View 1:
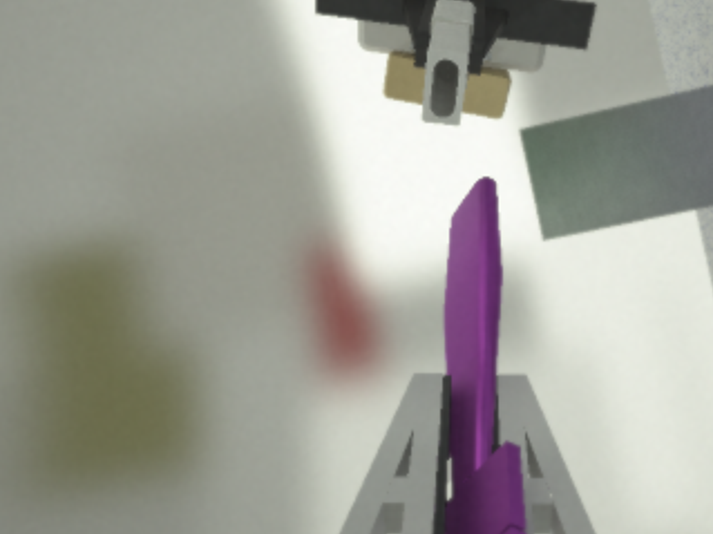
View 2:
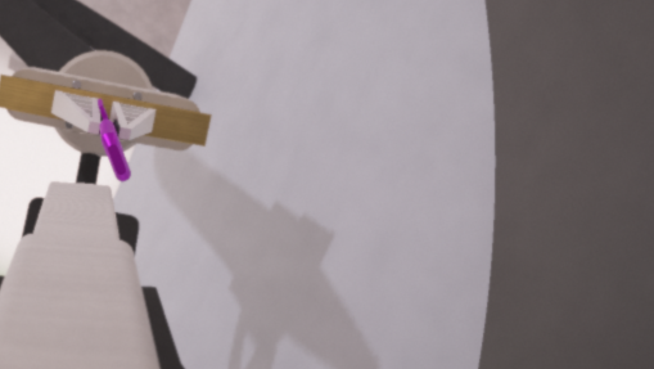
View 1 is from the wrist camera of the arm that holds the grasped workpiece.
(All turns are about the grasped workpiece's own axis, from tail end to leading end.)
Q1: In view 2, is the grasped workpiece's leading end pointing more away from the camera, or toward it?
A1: Toward

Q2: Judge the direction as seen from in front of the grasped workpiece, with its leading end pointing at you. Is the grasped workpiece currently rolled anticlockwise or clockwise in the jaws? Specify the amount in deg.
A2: 32° anticlockwise
